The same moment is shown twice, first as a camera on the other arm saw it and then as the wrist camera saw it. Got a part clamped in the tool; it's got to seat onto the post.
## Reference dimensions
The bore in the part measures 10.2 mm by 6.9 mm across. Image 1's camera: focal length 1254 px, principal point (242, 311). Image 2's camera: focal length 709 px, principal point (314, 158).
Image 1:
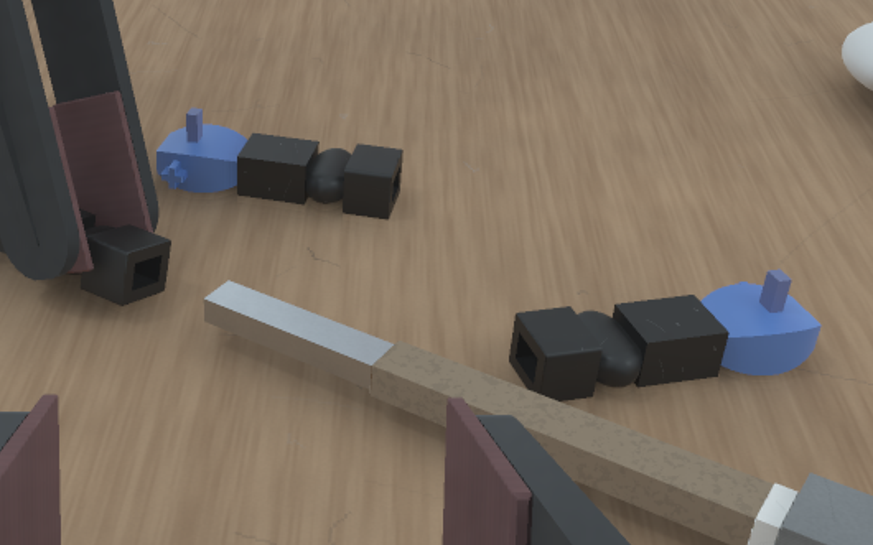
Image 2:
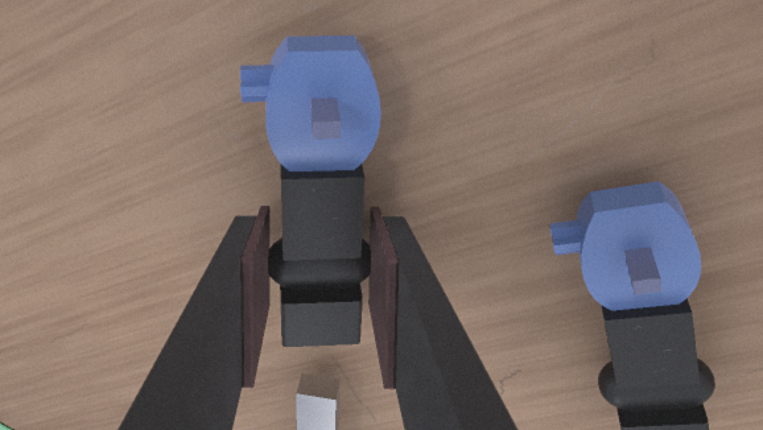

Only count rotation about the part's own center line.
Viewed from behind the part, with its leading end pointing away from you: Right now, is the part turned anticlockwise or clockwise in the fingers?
anticlockwise
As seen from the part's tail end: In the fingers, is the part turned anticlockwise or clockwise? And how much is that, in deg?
anticlockwise, 4 degrees
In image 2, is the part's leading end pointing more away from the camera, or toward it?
away
